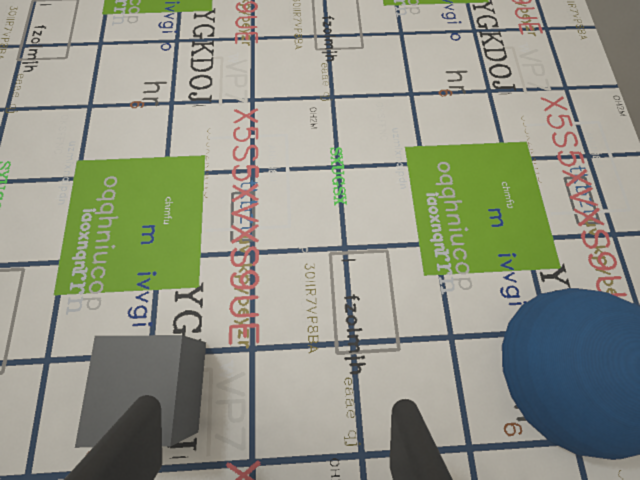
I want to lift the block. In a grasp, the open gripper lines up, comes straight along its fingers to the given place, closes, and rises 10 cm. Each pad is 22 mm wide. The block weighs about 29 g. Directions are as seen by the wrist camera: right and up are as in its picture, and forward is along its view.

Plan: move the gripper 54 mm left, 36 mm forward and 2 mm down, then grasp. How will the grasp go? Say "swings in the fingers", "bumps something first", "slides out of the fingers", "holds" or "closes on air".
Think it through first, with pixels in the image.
Open fingertips: [55, 388] and [223, 390]
Their height above the table: 17 mm
Way in: clear.
The fingers overlap it by 20 mm from their tips.
Width at the pads: 29 mm
Once gripped, the pads press on it head-on.
Weight: about 29 g
Center of mass: [150, 387]
The pads can hold that.
Answer: holds

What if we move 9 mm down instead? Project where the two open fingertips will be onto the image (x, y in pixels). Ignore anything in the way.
[162, 467] and [389, 470]

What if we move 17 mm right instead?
[227, 433] and [454, 436]

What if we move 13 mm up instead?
[162, 384] and [389, 388]

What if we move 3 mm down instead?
[162, 443] and [389, 446]

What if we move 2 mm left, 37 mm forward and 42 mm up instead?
[198, 268] and [365, 271]
